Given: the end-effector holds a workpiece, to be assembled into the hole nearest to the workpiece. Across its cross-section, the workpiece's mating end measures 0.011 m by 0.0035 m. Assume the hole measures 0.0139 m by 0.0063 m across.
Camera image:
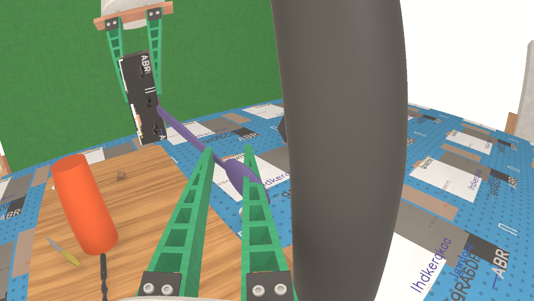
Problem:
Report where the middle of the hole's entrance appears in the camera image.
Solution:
[148, 101]
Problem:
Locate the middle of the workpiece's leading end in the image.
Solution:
[157, 109]
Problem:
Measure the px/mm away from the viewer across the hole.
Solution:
0.9
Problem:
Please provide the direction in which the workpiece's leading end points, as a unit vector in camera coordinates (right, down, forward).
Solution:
[-0.67, -0.42, 0.62]
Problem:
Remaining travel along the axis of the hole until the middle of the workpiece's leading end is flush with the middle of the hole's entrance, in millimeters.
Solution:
Unclear at this size: about 19 to 49 mm. A closer look would settle it.
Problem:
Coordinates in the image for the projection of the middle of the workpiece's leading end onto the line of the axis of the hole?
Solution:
[147, 108]
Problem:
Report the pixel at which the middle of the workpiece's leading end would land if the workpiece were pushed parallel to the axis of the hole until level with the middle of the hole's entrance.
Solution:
[157, 101]
